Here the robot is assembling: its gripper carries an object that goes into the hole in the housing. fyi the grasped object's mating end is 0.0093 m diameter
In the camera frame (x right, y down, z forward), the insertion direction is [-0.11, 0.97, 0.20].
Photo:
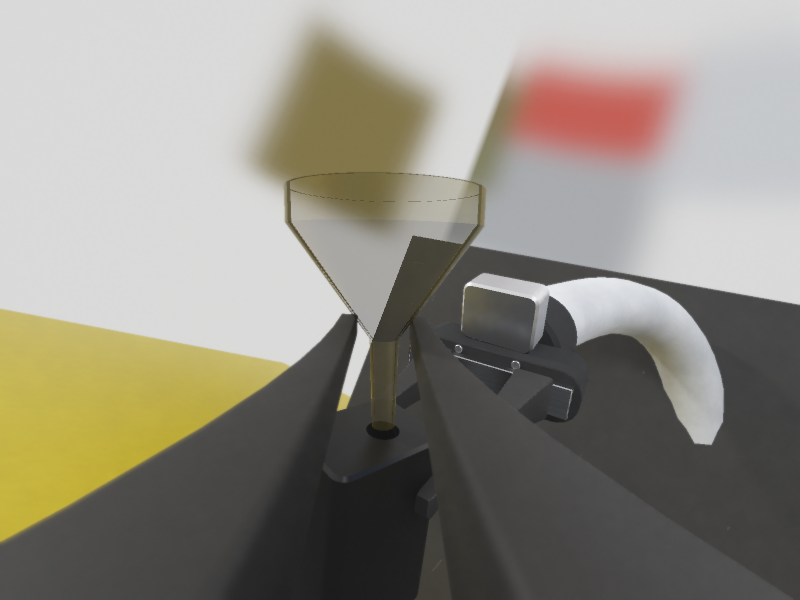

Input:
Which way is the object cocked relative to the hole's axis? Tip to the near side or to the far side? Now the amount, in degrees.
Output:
2 degrees to the near side

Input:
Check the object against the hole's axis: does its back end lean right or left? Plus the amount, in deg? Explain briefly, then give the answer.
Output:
Tip at [383, 424]
50 mm back along its center line: [385, 271]
If it were straight, that would be at [401, 273]
The difference has a component of 16.1 px left
At about 3.31 px/mm, that's 16.1 / 3.31 = 4.9 mm
Its back end leans asin(4.9 / 50) = 6° that way, so its tip points right
Answer: 6 degrees left
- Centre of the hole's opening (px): [382, 430]
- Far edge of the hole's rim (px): [383, 421]
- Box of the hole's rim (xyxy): [366, 421, 399, 439]
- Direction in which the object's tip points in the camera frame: [-0.02, 0.99, 0.16]
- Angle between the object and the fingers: 92 degrees
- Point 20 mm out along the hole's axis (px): [389, 372]
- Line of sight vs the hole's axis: 59 degrees
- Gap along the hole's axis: 1.5 mm
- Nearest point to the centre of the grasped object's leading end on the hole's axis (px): [383, 425]
